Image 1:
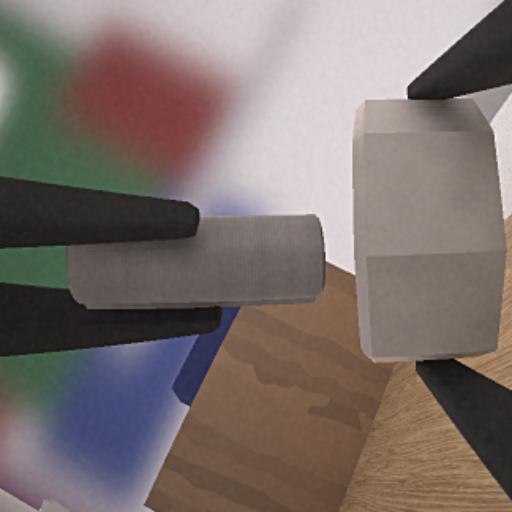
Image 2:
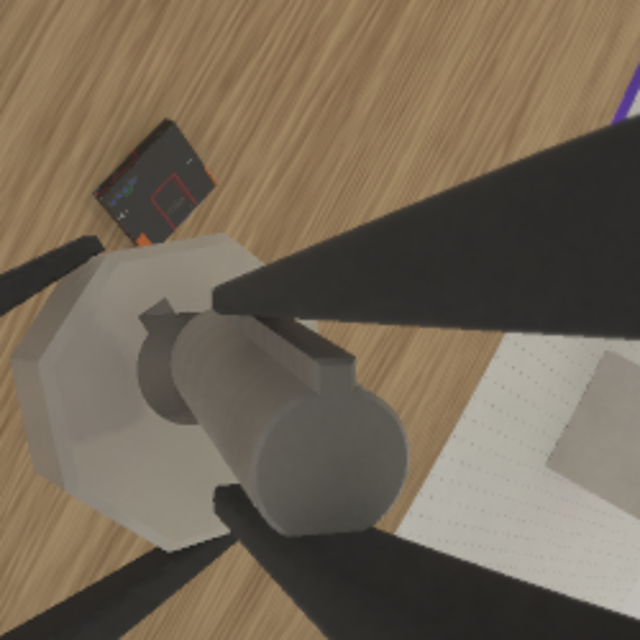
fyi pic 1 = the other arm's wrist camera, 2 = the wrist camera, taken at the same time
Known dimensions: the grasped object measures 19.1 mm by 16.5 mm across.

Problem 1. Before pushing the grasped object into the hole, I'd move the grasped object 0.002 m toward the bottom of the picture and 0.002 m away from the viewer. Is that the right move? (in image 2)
Not yet. That move goes the wrong way. Swing the grasped object's rear end 12° toward the top of the picture and 12° away from the viewer, pivoting on its tip. Turn it 30° anticlockwise, as seen from its rear end. Shift the grasped object 0.002 m toward the bottom of the picture and 0.002 m toward the viewer. Then guide it straight in.
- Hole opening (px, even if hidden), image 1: (359, 255)
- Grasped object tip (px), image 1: (318, 255)
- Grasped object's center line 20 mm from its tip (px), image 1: (217, 258)
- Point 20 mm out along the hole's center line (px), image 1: (258, 258)
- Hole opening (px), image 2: (190, 368)
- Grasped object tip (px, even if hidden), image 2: (225, 360)
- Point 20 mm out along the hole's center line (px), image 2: (249, 374)
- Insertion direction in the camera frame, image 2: [-0.48, 0.02, 0.88]
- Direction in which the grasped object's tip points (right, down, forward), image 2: [-0.27, -0.16, 0.95]
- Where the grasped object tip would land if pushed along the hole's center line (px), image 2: (202, 358)
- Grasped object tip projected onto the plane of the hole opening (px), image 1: (360, 254)
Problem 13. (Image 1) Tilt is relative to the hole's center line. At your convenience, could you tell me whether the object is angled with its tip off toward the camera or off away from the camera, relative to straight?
Away
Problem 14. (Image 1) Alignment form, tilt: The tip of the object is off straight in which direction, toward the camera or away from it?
The tip is off straight by 16° away from the camera.
